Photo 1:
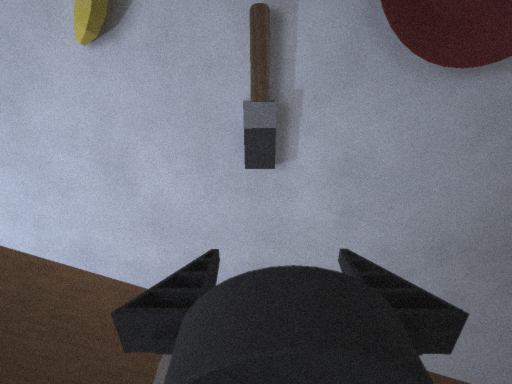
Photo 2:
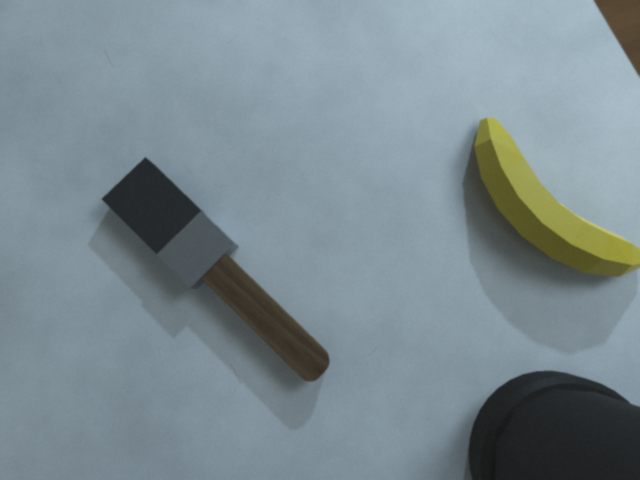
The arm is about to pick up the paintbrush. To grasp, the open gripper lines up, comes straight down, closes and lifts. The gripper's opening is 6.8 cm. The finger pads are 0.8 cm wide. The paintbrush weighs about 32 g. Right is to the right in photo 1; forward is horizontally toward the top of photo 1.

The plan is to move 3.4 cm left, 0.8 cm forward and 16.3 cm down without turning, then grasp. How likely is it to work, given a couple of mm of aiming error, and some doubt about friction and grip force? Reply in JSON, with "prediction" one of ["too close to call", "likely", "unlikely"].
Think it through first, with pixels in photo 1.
Open fingertips: (208, 153) and (270, 153)
Their height above the table: 0.6 cm
Way in: a finger hits the paintbrush at (270, 151).
Answer: {"prediction": "unlikely"}

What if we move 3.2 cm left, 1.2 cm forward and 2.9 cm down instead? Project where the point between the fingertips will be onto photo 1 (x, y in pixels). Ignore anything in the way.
(227, 210)

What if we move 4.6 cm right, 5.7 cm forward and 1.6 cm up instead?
(394, 171)

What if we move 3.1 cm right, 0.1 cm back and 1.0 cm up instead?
(337, 269)

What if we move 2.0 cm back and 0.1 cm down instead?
(277, 281)

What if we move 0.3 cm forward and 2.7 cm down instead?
(276, 225)

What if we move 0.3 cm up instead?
(279, 258)
